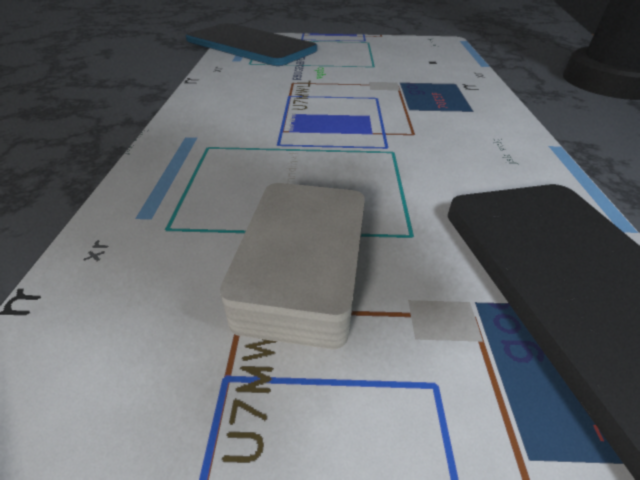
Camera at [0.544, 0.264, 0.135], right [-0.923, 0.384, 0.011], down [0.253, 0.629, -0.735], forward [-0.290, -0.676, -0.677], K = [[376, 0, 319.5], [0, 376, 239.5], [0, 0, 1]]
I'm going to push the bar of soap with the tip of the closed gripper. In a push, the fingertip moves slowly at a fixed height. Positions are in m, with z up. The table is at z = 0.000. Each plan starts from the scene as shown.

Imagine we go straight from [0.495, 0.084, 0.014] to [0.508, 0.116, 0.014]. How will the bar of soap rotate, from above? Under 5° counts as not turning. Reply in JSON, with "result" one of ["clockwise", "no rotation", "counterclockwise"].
{"result": "counterclockwise"}

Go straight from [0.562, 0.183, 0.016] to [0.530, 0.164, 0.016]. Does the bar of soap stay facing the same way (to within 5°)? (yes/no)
yes

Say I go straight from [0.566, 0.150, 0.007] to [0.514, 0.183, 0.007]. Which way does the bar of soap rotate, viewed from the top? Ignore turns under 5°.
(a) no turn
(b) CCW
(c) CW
b

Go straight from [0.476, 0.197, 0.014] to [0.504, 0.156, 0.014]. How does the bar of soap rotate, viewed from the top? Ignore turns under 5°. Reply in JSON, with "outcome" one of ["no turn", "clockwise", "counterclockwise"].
{"outcome": "clockwise"}

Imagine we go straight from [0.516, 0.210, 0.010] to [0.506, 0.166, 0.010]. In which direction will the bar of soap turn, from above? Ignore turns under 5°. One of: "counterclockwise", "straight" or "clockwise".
straight

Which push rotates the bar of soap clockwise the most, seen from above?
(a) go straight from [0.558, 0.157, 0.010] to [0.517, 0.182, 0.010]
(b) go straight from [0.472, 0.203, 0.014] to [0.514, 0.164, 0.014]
(b)
